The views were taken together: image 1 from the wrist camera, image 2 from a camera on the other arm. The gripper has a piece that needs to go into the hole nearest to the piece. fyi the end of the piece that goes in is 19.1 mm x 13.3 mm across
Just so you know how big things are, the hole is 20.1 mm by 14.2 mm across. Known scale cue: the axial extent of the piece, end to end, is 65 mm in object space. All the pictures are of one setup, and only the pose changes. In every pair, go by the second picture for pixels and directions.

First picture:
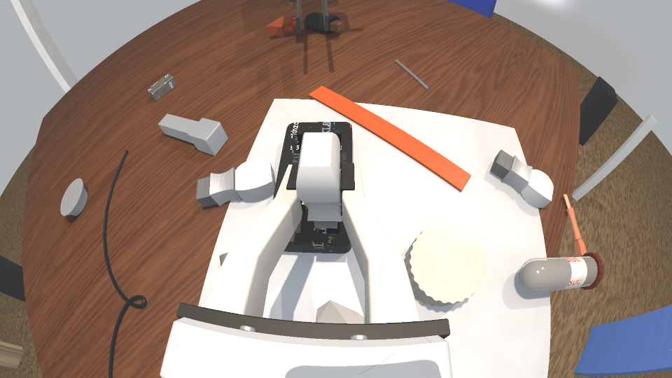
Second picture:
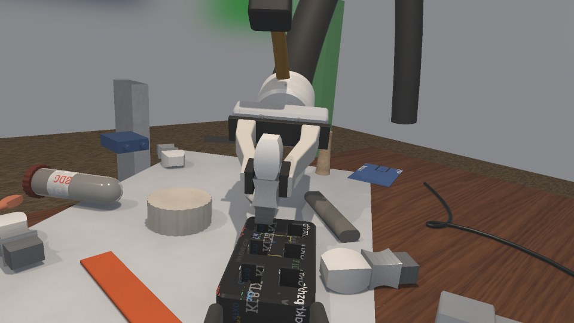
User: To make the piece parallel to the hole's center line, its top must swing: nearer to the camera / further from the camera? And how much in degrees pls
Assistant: 0°

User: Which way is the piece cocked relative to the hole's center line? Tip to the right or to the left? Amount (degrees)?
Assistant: 0°

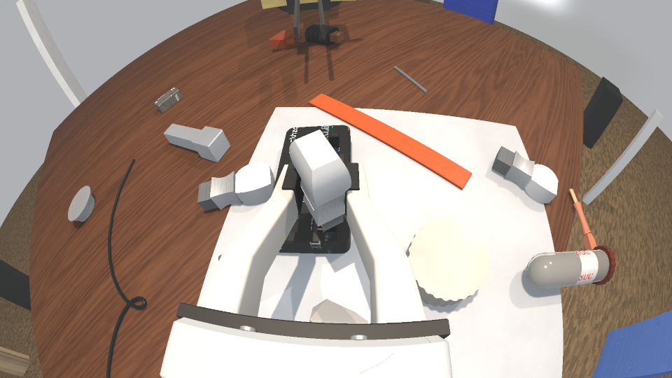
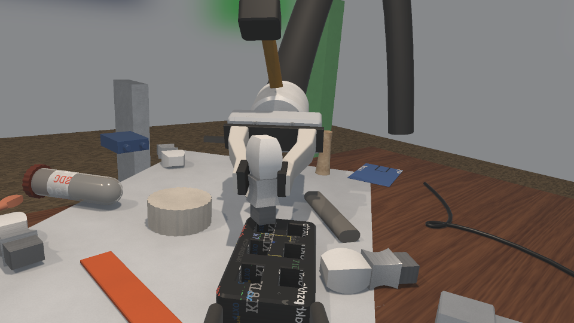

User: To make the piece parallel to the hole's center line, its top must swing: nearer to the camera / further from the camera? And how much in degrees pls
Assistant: nearer, 4°

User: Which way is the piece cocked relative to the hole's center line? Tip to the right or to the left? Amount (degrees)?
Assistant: right, 2°
